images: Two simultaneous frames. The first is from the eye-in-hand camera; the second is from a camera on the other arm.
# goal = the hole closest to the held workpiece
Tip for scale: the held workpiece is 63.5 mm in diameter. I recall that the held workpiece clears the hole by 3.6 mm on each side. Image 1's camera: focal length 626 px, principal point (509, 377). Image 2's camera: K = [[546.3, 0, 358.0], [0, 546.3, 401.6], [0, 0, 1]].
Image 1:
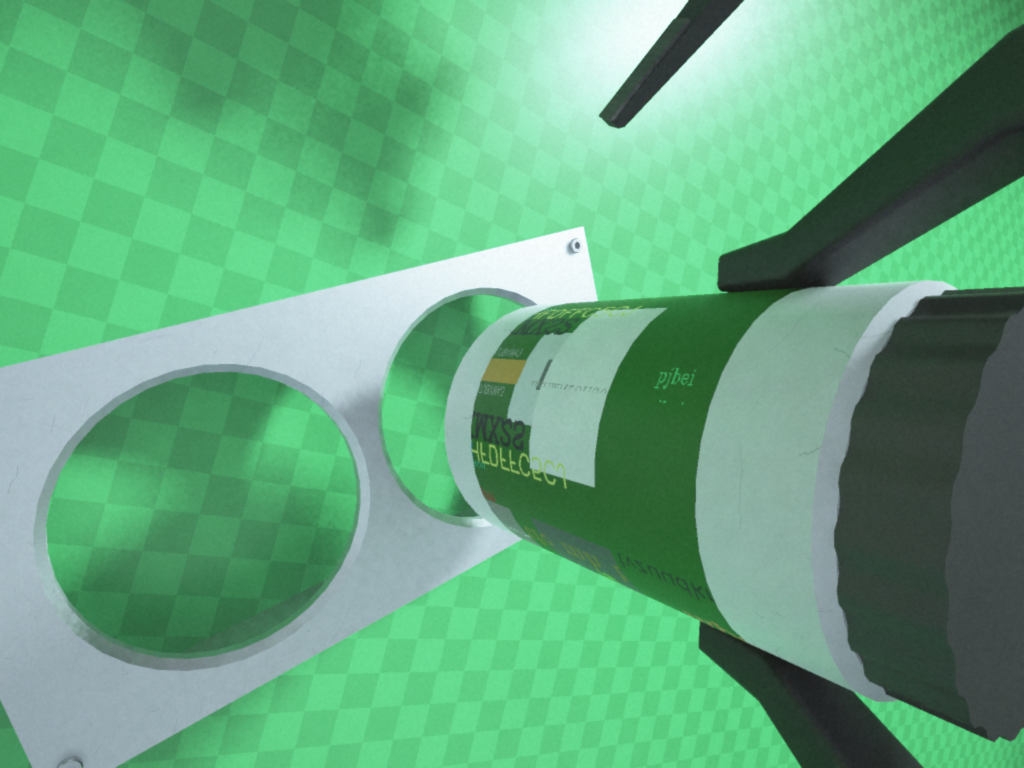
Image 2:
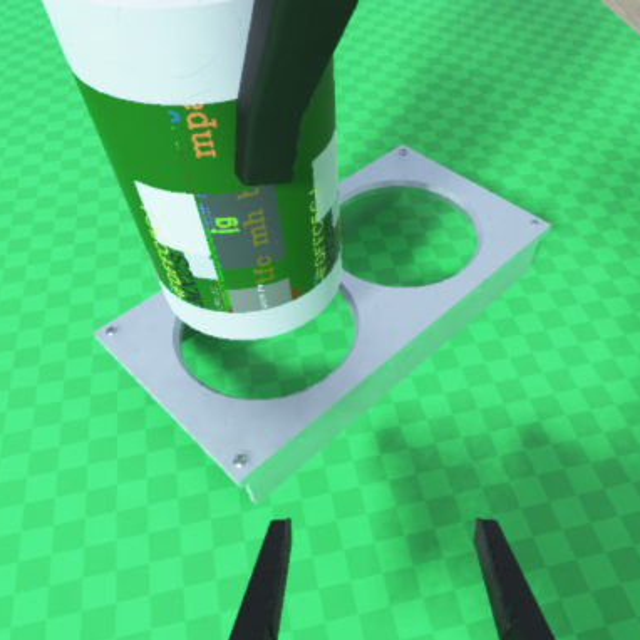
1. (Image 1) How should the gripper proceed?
It's lined up and straight, so push it straight in.
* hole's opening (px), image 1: (491, 408)
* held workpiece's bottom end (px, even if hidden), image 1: (541, 419)
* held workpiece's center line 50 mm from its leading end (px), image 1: (683, 445)
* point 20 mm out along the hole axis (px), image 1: (528, 415)
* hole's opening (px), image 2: (266, 323)
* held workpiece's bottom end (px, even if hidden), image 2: (254, 276)
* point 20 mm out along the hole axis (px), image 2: (259, 287)
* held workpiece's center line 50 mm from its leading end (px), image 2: (226, 146)
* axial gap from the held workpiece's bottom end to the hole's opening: 25 mm
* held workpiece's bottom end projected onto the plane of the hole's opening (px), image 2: (264, 322)
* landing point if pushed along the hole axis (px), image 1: (492, 410)
